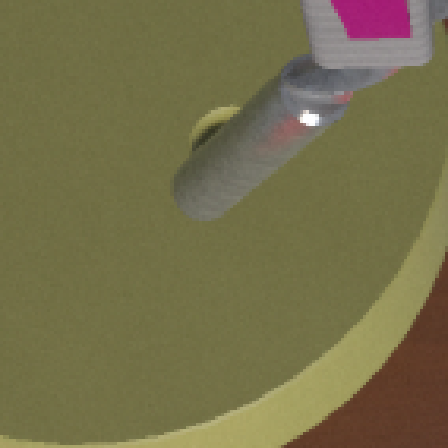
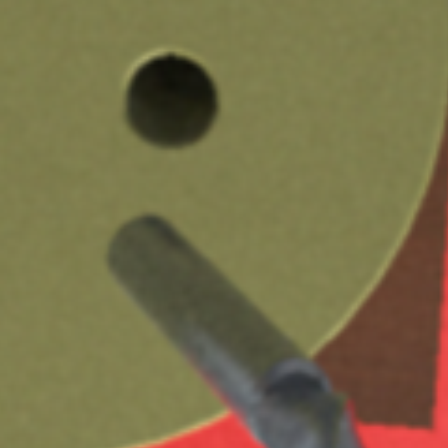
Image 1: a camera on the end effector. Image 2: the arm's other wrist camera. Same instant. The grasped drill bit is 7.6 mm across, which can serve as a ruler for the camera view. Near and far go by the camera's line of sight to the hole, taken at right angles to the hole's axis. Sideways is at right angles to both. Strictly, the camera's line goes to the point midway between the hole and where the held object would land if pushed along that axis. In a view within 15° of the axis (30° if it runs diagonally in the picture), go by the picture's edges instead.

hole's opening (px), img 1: (228, 143)
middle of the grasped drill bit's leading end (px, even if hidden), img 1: (200, 190)
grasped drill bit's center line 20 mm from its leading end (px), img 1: (258, 139)
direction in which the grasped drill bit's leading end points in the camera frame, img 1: [-0.42, 0.39, 0.82]
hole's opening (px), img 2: (170, 99)
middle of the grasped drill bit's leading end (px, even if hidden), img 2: (142, 250)
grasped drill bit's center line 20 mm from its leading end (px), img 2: (215, 328)
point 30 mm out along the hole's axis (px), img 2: (125, 178)
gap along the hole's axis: 13.3 mm
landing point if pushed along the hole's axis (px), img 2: (160, 211)
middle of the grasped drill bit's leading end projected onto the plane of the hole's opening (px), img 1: (217, 230)
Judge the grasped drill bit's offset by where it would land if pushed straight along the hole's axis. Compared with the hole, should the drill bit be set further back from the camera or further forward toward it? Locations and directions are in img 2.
Further forward
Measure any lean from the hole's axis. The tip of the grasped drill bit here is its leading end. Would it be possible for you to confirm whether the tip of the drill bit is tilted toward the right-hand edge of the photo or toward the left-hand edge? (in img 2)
It is tilted toward the left-hand edge.
